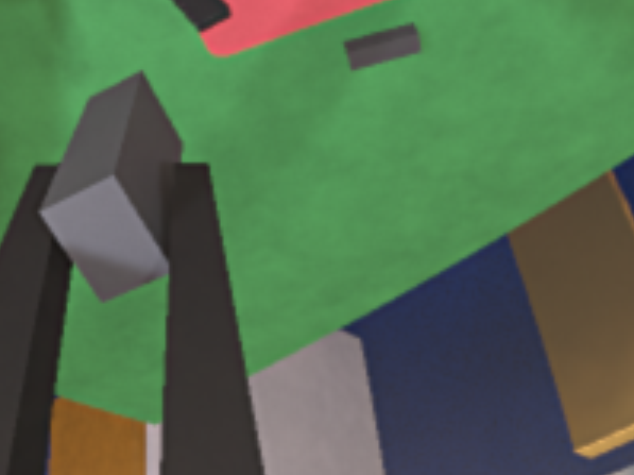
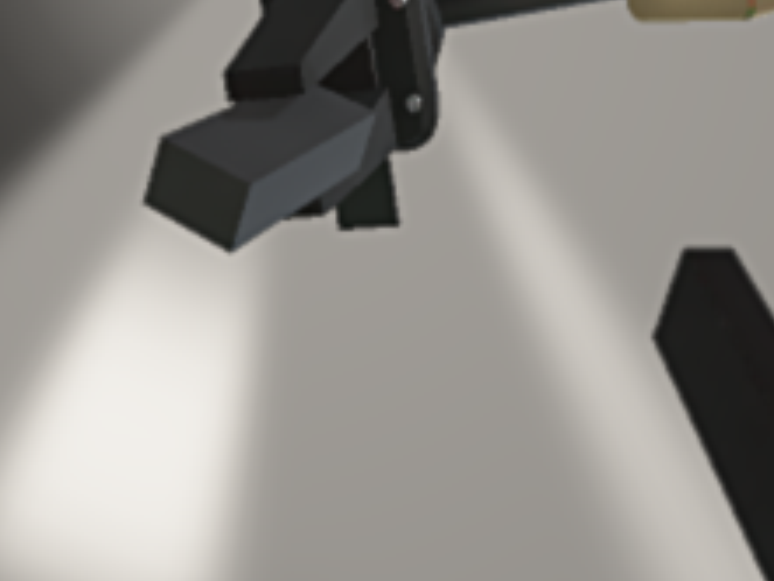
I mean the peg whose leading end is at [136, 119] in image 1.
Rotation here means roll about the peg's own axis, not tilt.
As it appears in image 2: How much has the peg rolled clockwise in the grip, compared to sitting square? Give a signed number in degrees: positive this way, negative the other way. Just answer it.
27
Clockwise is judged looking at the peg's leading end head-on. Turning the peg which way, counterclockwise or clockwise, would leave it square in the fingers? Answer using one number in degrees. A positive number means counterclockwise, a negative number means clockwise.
27
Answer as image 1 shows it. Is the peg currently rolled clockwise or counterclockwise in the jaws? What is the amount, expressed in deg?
27 degrees counterclockwise
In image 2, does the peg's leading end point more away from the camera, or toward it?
Toward
